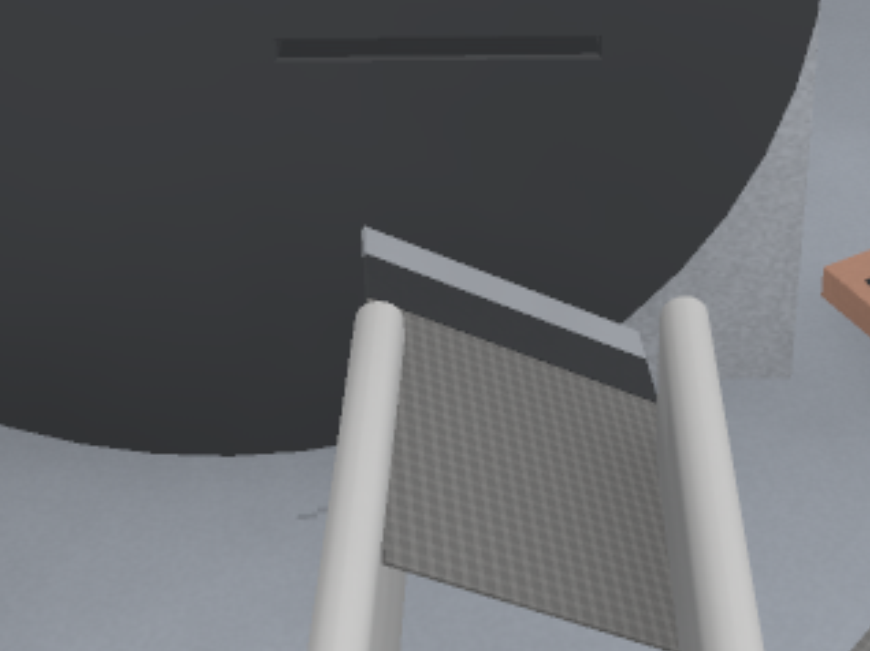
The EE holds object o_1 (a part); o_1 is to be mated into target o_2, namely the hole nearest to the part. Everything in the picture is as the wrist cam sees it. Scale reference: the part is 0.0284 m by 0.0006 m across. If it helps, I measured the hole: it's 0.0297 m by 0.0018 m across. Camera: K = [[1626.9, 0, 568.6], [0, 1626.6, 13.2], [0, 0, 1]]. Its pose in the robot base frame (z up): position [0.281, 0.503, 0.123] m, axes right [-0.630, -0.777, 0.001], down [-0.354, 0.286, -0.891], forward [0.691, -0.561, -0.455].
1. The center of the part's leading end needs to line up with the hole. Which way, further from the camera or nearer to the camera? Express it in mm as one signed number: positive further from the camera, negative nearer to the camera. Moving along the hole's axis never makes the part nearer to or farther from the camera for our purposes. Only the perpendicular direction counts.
-16

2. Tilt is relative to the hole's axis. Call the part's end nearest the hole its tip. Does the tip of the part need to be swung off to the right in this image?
Yes.

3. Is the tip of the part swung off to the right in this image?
No.

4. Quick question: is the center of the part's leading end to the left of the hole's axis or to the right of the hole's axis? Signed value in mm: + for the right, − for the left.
+7

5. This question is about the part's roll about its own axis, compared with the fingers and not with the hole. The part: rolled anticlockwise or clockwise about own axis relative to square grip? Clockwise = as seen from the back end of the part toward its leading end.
clockwise

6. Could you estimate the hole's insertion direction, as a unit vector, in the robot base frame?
[0.79, -0.61, 0.00]

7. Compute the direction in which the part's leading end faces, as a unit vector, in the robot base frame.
[0.86, -0.51, 0.01]

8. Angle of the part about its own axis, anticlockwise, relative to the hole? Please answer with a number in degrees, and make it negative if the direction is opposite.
-30

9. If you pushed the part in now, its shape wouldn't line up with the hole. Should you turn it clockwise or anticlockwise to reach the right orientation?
Turn it anticlockwise.

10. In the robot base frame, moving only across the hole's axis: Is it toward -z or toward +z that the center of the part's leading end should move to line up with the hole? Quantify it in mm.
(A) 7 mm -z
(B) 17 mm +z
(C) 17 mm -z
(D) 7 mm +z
B
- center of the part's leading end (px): [504, 282]
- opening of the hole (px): [437, 48]
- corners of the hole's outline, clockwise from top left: [276, 41], [598, 37], [598, 55], [277, 59]
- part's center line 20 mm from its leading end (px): [532, 435]
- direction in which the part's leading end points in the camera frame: [-0.15, -0.46, 0.88]
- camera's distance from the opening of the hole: 15.1 cm

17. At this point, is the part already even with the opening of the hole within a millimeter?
no
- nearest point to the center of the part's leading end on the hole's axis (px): [430, 122]
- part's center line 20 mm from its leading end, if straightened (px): [502, 434]
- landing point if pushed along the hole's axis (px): [505, 200]
